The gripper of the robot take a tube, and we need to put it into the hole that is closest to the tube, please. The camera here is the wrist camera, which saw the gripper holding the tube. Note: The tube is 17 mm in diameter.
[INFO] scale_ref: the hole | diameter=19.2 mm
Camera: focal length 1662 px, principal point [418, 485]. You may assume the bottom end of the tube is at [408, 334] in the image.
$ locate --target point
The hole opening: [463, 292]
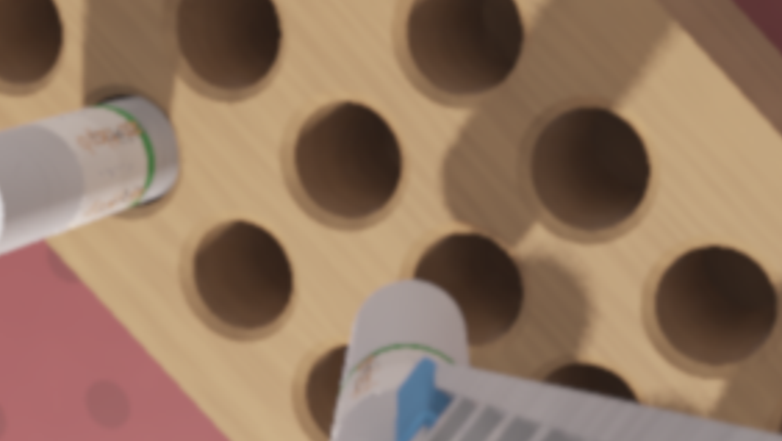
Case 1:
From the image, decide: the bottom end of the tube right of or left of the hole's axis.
Left
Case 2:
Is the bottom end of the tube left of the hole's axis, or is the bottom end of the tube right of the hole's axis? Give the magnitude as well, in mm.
Left, 1.7 mm
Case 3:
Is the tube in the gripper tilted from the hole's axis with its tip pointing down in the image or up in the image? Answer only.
Down
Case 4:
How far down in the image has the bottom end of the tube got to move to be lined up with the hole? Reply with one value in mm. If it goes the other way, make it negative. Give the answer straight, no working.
-1.9
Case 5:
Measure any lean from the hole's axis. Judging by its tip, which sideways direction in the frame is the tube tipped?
Left
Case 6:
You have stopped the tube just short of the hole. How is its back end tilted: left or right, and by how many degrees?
Right, 20°
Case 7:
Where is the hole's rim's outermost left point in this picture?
[408, 287]
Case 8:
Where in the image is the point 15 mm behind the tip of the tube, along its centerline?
[408, 357]
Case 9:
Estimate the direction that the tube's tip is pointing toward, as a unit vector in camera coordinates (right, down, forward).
[0.00, -0.30, 0.95]
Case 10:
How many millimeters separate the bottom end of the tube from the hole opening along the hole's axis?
20.6 mm
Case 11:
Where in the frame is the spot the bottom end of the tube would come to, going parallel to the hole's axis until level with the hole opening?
[453, 302]
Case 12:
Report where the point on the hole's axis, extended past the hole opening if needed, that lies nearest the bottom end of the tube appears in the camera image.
[419, 323]
